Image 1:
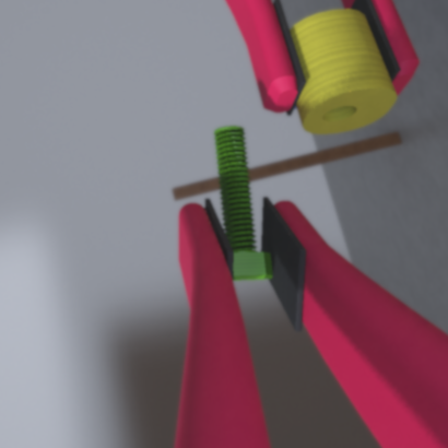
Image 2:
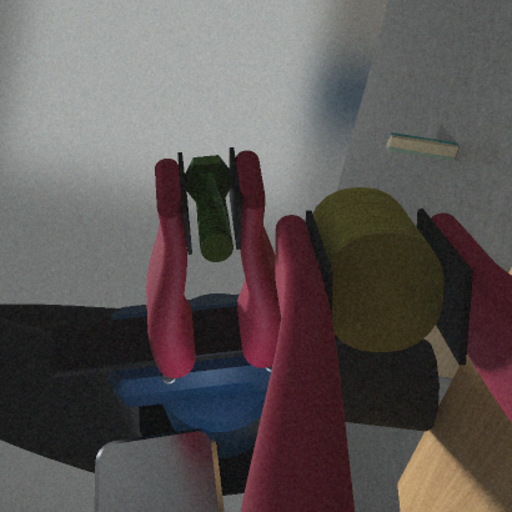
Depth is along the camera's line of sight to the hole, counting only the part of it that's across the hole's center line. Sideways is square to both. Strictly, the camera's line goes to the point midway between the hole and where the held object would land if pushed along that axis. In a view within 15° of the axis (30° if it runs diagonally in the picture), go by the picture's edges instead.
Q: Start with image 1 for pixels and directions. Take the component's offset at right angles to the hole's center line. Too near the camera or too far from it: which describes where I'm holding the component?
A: Too near the camera.
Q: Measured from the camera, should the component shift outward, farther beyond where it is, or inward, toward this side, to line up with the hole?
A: Outward
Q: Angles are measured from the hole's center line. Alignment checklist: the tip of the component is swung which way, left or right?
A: right
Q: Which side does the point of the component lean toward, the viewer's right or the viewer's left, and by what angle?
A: The viewer's right, 7°
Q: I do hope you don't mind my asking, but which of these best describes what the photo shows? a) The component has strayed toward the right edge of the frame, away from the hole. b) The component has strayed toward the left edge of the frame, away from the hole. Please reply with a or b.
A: b
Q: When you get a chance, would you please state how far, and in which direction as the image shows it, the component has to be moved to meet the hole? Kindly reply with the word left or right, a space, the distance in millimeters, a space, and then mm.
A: right 21 mm
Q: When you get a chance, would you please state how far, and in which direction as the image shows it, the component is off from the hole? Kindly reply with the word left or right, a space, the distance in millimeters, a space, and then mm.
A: left 21 mm
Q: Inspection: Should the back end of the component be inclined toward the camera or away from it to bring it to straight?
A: The back end should be inclined 7° toward the camera.
